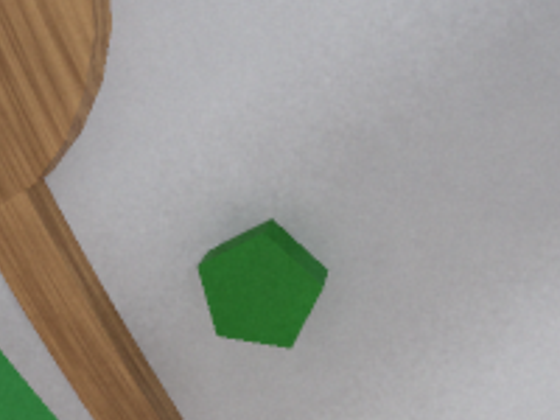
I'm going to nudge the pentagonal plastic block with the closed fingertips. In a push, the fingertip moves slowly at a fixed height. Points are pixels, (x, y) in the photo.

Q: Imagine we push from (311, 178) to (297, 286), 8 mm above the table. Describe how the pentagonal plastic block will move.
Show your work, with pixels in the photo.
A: In the photo, it goes mostly down.
The center of mass is at (261, 286).
The push's line passes right of the center of mass.
Pushing down, right of the center of mass, turns it clockwise.
Answer: It slides, and turns clockwise by about 20° (seen from above).
